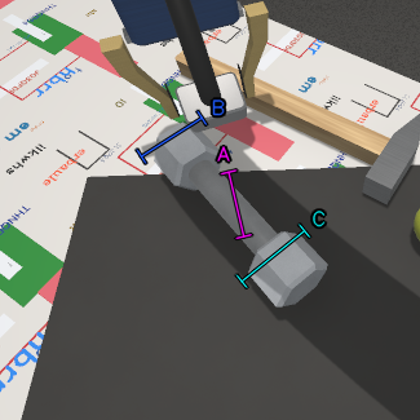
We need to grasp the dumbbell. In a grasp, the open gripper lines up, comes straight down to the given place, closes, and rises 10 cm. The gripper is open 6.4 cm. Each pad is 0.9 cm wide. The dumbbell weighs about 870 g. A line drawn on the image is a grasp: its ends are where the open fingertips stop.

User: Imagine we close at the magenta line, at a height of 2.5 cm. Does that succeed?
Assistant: No
